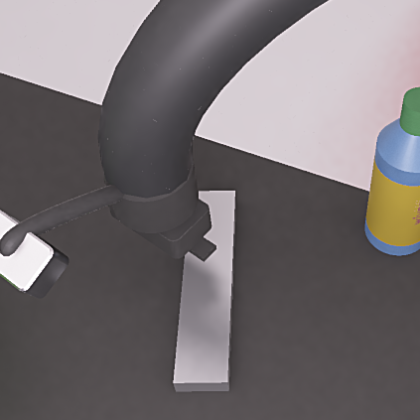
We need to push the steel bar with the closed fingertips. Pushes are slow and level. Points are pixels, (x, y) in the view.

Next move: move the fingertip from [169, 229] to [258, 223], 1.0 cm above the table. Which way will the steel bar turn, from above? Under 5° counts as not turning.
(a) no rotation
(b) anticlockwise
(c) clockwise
c
